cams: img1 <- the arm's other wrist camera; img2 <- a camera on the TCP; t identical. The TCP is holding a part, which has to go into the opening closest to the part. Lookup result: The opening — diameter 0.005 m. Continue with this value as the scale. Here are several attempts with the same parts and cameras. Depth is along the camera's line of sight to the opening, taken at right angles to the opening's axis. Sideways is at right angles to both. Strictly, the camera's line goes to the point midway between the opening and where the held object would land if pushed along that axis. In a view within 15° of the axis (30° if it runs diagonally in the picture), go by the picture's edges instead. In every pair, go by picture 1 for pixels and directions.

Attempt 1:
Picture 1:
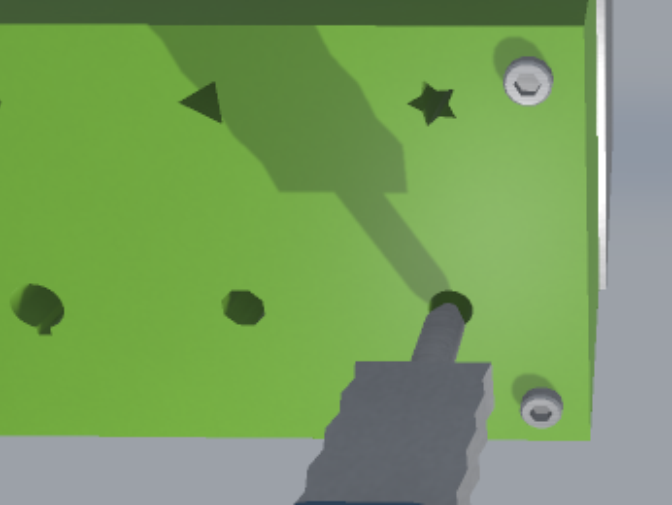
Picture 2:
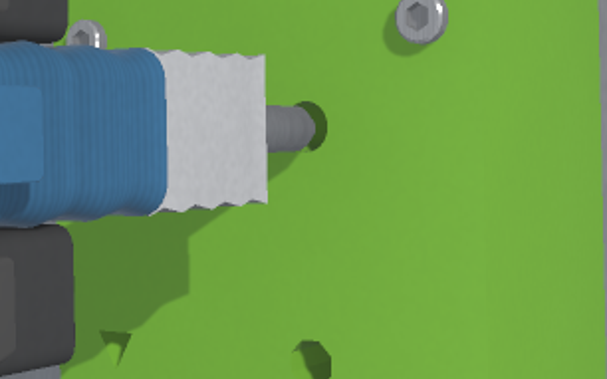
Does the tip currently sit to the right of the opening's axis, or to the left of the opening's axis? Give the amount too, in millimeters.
0.1 mm left
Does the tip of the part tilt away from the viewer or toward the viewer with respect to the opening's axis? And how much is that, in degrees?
0 deg
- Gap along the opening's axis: 0.2 mm

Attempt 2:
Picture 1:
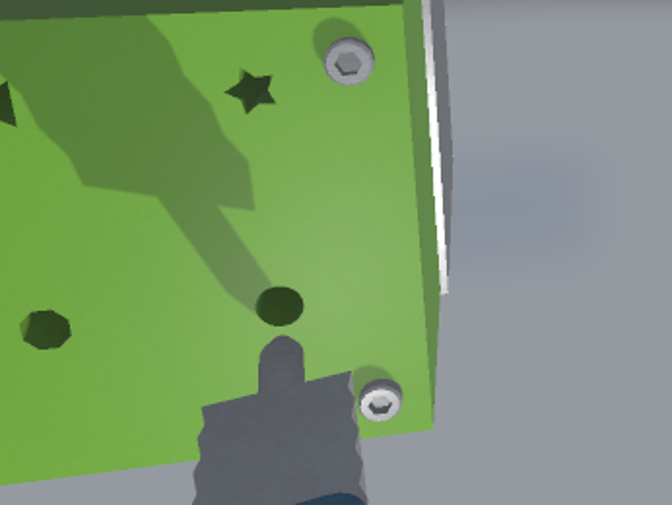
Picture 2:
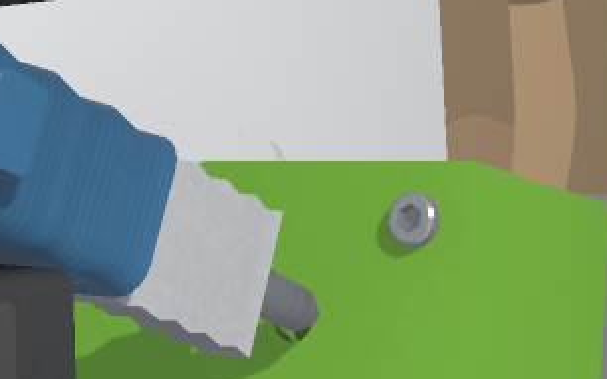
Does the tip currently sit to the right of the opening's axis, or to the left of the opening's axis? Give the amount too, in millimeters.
1.5 mm right
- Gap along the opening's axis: 1.9 mm
